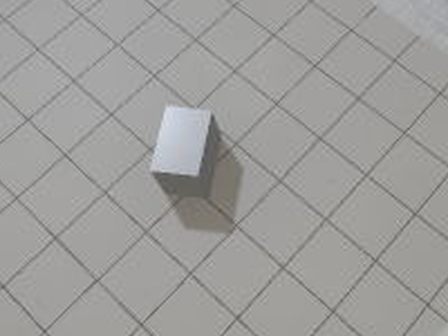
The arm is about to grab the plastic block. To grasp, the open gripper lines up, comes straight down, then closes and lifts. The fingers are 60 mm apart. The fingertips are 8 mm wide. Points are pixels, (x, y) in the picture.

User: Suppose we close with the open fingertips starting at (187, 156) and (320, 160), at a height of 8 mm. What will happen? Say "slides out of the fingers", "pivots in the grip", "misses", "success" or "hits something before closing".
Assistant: hits something before closing
